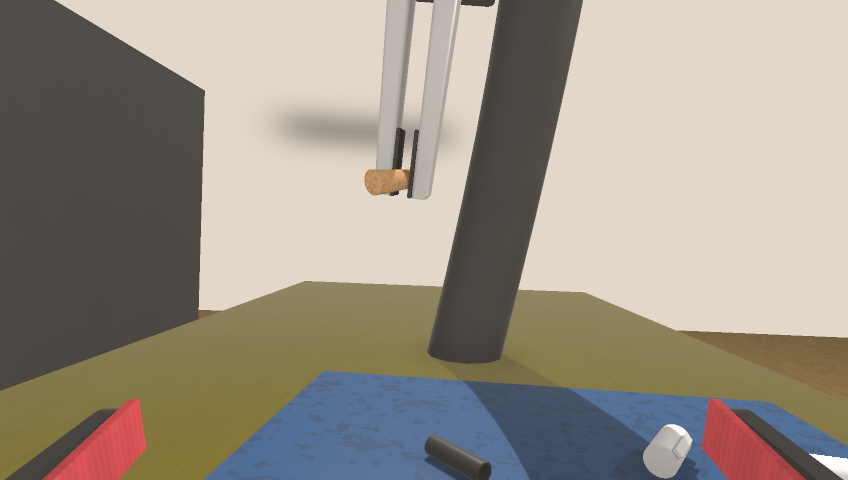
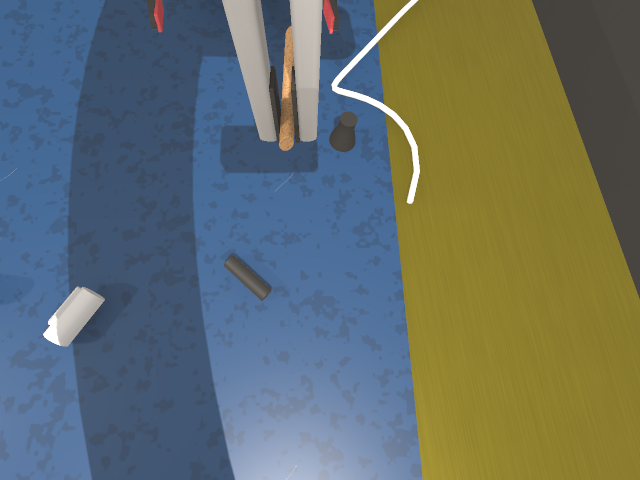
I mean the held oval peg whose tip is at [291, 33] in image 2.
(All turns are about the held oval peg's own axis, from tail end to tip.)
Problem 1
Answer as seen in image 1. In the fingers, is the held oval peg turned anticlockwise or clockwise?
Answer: anticlockwise

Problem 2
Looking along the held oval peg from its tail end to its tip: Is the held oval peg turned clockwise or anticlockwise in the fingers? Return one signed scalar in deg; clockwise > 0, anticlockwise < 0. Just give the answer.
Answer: 20

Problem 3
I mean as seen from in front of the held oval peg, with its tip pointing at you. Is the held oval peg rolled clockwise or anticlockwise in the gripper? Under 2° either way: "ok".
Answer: anticlockwise

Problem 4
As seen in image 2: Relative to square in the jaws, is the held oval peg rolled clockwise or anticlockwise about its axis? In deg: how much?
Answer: clockwise, 20°
